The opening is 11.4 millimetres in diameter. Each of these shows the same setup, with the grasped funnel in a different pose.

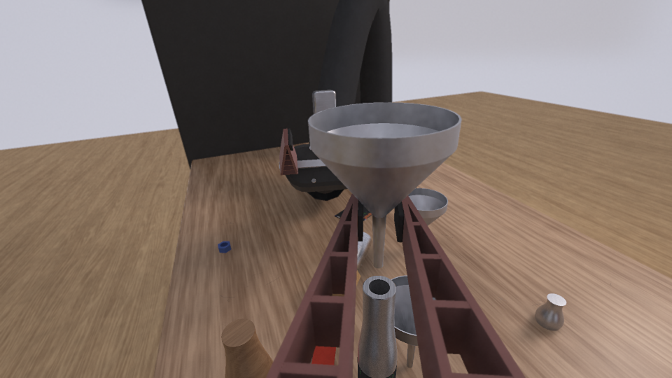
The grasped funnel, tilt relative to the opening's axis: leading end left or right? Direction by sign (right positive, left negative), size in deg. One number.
0.0
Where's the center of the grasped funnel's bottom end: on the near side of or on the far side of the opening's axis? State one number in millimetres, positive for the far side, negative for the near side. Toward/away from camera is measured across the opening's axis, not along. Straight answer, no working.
-1
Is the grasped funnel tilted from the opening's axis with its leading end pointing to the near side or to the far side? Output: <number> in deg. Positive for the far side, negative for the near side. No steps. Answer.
-0.1
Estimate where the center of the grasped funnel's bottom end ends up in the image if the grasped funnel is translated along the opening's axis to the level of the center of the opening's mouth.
(377, 288)

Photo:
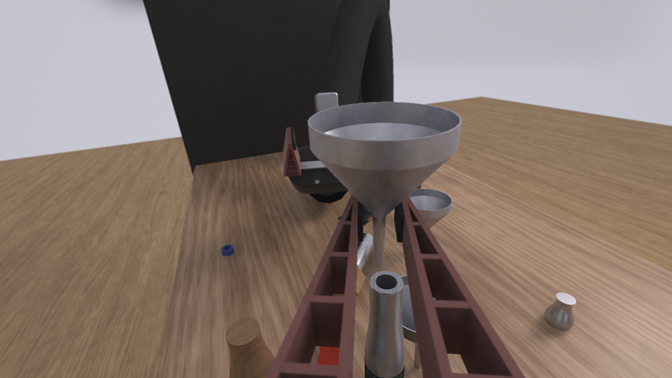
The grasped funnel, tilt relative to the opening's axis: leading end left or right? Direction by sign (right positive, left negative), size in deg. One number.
-1.0
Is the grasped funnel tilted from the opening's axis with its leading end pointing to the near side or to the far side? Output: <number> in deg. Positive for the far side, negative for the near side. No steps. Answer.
+2.0
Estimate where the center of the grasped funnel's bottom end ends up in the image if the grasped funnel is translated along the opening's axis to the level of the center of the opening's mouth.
(377, 281)

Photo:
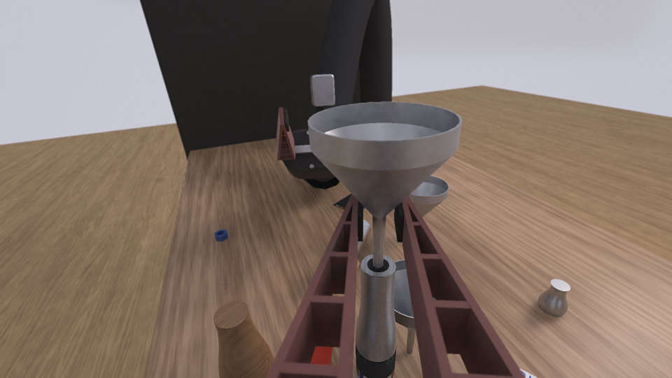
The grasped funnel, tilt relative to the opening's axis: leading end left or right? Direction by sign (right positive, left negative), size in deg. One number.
0.0
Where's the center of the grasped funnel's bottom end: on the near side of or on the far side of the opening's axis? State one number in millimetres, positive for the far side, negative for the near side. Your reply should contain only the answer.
0
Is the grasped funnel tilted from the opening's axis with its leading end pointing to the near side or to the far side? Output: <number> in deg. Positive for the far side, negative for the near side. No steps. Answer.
0.0
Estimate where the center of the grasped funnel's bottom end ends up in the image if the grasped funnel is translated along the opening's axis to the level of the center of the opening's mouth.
(378, 264)

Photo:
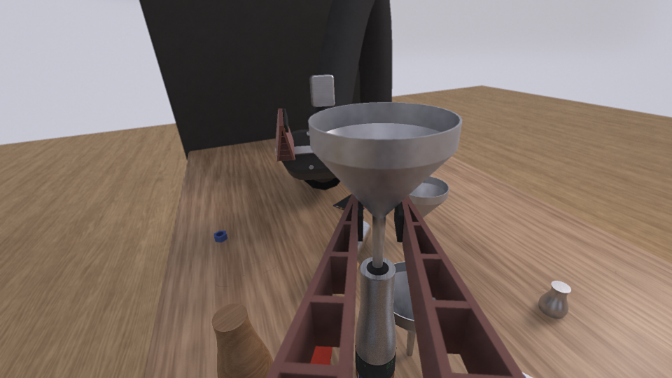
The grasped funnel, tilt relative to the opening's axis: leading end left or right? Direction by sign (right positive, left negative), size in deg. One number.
-0.3
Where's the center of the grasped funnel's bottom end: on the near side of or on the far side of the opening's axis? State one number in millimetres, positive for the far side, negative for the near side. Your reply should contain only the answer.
+2
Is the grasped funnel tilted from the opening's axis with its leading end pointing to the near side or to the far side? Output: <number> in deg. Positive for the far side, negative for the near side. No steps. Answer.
-0.5
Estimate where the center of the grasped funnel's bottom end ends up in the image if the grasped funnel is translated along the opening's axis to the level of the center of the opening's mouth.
(377, 265)

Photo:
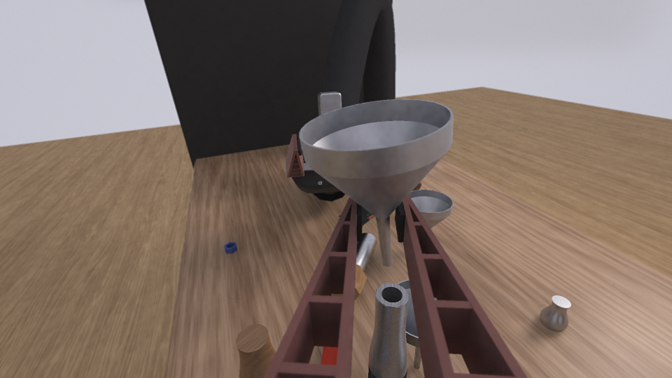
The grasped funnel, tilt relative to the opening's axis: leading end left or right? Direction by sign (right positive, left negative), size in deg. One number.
+6.3
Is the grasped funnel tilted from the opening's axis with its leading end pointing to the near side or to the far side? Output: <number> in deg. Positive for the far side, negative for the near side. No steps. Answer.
+3.2
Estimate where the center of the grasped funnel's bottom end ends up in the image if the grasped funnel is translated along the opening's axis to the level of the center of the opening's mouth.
(386, 294)

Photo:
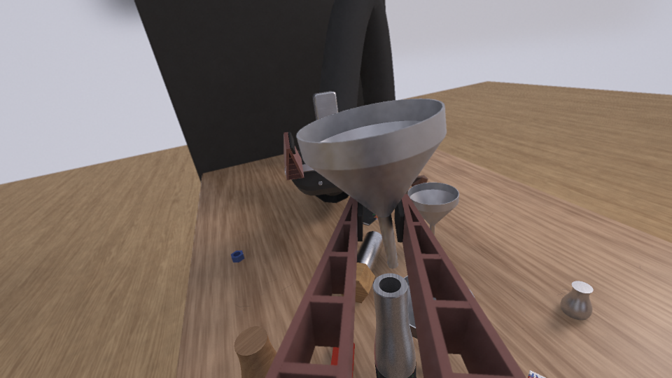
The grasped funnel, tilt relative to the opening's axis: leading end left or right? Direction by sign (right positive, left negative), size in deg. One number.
+5.2
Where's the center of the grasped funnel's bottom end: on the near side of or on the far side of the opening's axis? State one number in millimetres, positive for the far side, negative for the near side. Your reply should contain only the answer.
+1
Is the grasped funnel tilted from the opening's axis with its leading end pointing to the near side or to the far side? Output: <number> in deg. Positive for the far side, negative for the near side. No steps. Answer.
-0.9
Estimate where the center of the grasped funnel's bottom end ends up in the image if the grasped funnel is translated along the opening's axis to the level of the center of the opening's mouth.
(394, 282)

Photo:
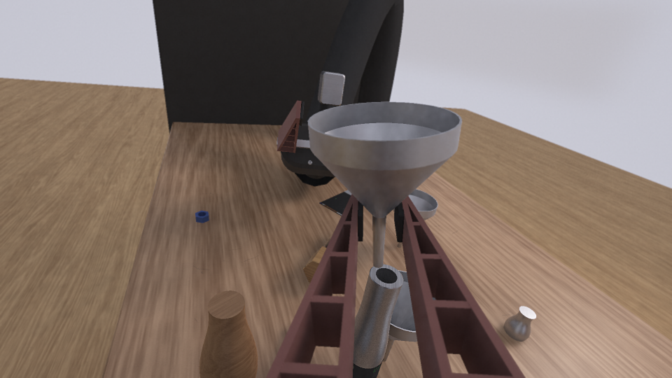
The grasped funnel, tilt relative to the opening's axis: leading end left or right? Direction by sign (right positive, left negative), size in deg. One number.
+10.3
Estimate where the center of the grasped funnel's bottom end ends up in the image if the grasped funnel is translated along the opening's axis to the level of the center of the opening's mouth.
(375, 273)

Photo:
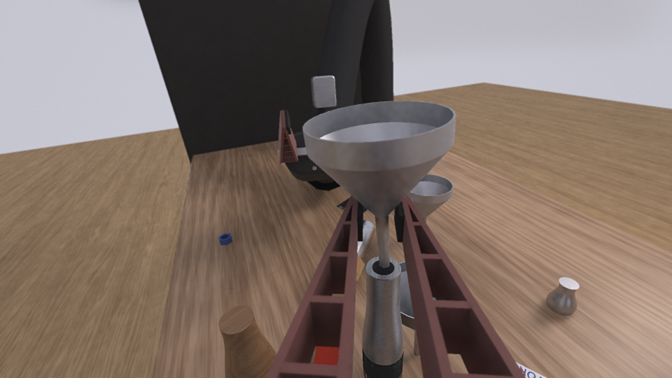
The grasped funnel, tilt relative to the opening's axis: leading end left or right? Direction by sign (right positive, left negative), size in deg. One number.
+2.9
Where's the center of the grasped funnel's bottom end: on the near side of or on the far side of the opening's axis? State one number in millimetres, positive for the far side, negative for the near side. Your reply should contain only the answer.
+2
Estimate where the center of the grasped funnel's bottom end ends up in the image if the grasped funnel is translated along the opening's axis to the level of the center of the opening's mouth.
(384, 264)
